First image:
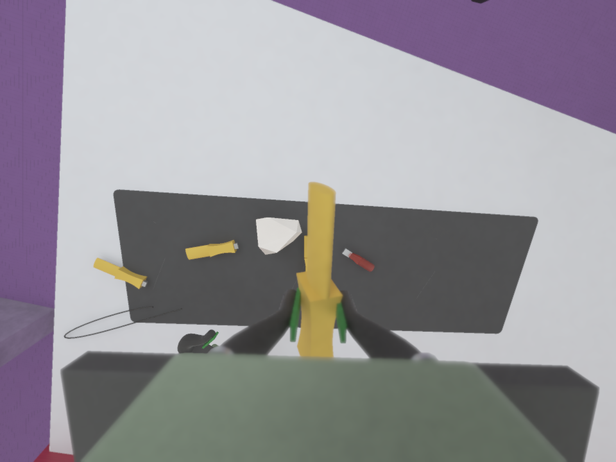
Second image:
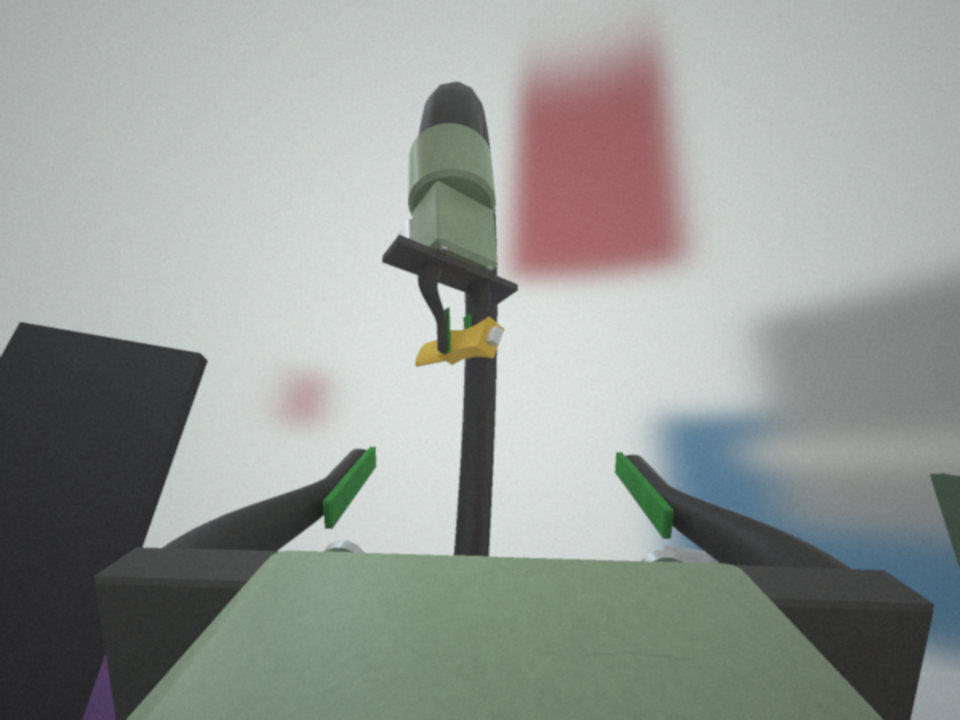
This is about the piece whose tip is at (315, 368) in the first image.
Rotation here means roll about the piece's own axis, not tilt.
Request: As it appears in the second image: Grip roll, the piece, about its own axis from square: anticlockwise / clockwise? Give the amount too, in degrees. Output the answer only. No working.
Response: clockwise, 19 deg
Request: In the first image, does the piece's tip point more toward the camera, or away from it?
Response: away
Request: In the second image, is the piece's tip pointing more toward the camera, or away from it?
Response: toward
